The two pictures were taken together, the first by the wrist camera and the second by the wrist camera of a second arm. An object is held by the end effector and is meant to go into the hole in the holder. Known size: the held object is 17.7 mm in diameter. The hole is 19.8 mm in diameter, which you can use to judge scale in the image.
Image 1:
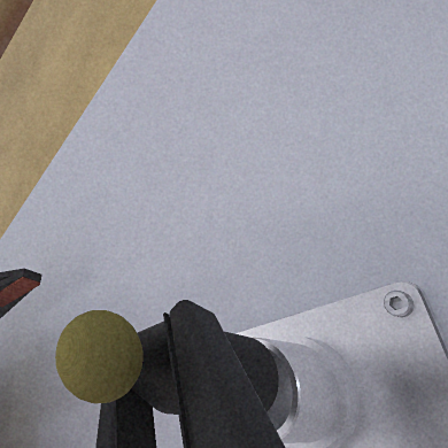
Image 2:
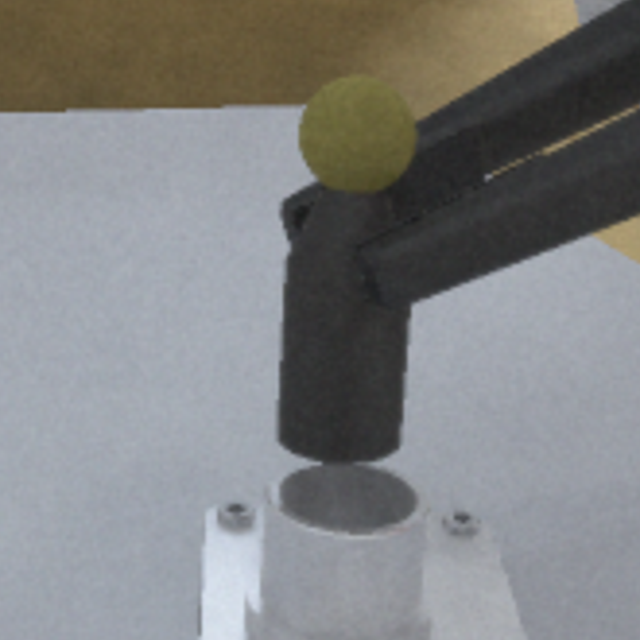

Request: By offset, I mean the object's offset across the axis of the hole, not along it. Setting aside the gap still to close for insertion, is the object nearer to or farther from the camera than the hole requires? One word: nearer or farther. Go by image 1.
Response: nearer

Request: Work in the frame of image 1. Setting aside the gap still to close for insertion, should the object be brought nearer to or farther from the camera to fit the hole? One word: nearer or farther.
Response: farther

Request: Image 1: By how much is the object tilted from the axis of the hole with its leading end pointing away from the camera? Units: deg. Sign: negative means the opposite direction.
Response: 3.9

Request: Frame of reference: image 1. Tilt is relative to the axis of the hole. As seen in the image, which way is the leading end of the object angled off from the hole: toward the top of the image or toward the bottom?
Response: bottom

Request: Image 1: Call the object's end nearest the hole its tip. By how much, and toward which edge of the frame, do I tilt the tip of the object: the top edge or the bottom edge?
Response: 1.6° toward the top edge
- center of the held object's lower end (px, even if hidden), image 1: x=245, y=376
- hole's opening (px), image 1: x=256, y=388
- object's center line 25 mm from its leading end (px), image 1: x=171, y=365
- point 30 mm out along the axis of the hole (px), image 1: x=163, y=381
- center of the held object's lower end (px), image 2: x=338, y=441
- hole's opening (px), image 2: x=348, y=495
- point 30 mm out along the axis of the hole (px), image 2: x=365, y=297
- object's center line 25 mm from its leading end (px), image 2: x=348, y=272
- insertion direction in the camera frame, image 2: [-0.07, 0.94, 0.34]
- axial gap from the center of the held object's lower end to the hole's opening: 0.68 cm
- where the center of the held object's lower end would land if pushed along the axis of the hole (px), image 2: x=335, y=484
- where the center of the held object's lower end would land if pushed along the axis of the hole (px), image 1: x=264, y=378

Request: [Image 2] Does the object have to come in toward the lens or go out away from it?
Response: in

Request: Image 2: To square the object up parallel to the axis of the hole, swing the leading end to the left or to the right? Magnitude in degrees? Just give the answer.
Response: 1.2° left
